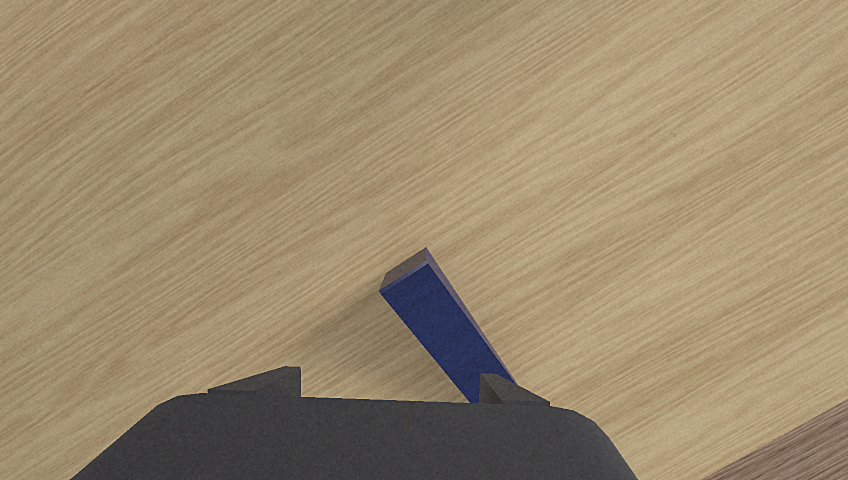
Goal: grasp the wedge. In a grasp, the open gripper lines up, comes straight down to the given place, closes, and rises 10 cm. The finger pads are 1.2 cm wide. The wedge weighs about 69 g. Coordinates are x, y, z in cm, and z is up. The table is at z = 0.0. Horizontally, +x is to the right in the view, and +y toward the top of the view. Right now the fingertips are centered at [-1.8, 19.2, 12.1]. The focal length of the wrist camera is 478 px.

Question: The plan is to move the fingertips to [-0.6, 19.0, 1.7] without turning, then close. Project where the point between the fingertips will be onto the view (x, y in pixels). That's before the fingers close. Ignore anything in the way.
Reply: [426, 308]

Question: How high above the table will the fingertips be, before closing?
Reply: 1.7 cm

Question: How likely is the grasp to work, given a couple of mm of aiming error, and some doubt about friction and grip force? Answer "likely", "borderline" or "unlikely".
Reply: likely

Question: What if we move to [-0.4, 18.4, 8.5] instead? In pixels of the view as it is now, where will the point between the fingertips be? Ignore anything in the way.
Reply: [430, 366]

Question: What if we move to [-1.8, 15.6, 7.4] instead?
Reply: [398, 416]

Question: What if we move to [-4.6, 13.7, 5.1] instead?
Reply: [347, 428]
